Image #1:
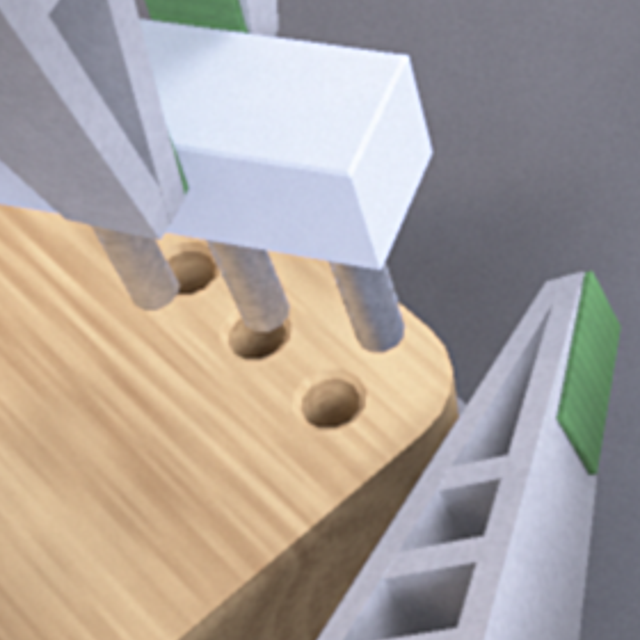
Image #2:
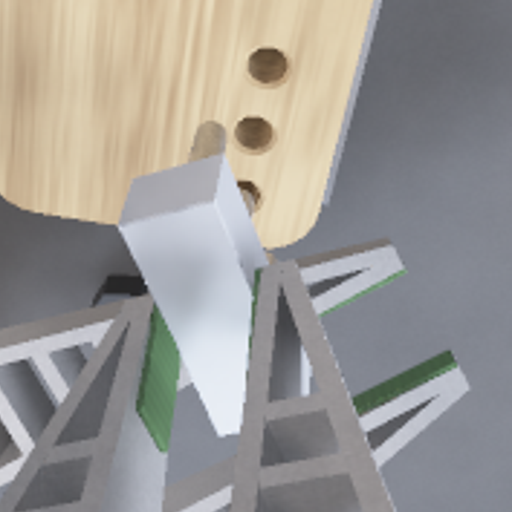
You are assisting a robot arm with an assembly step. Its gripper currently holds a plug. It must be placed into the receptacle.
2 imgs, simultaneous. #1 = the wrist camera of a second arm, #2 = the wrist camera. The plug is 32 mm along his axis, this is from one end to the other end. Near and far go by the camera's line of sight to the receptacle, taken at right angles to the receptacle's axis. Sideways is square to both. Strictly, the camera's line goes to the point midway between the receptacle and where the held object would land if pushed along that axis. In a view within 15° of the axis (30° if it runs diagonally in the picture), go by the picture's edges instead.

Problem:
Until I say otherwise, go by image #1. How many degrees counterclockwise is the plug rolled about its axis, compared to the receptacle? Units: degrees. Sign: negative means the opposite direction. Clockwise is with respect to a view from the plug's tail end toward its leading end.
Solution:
28.9

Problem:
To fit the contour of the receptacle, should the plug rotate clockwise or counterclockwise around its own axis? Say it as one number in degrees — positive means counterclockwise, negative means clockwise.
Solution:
-28.9

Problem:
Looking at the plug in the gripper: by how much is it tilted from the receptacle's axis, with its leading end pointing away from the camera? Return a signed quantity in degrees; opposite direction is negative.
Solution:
-2.3

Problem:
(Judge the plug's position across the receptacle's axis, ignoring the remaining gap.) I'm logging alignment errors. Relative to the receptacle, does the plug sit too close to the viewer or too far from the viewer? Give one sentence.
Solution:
It sits too close to the viewer.

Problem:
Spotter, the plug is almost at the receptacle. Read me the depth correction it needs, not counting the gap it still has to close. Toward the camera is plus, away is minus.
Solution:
-5.6 mm

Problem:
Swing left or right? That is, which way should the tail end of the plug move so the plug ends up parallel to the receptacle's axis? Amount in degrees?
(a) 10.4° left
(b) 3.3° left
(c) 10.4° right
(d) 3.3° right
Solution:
d
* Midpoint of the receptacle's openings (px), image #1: [255, 332]
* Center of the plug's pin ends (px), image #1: [266, 311]
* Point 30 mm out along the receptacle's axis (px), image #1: [189, 141]
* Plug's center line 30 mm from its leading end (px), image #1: [171, 95]
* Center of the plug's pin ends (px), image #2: [238, 202]
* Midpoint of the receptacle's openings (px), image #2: [253, 135]
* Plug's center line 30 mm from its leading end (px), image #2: [218, 319]
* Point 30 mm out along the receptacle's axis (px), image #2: [241, 252]
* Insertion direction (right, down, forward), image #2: [0.12, -0.65, 0.75]
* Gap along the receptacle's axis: 10.2 mm
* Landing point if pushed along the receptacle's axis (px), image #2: [242, 165]
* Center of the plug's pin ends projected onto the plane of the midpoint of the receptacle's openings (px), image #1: [284, 368]
